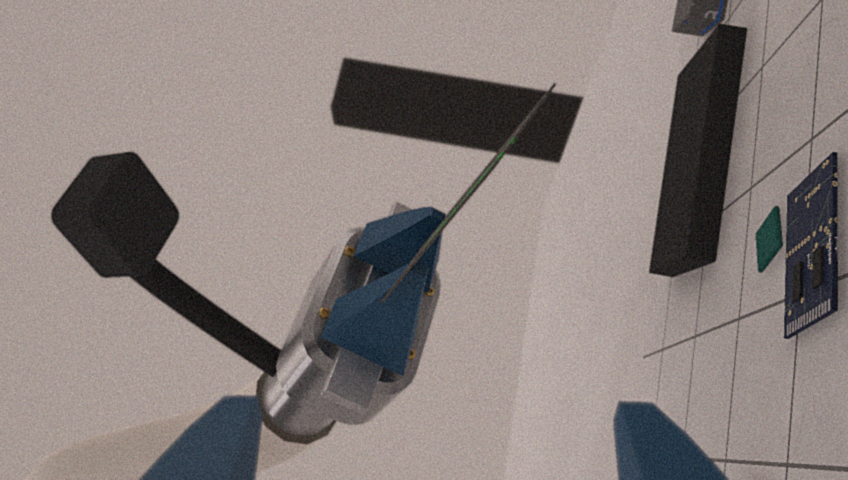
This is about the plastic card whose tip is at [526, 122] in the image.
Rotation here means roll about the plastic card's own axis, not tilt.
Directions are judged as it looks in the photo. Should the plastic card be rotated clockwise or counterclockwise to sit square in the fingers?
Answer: counterclockwise
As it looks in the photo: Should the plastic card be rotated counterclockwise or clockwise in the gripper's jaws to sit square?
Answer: counterclockwise
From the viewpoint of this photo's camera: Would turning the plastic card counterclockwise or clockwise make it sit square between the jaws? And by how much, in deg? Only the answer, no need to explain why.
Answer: counterclockwise, 15°
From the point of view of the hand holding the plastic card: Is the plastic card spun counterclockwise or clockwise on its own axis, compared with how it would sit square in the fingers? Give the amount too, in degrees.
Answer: counterclockwise, 15°
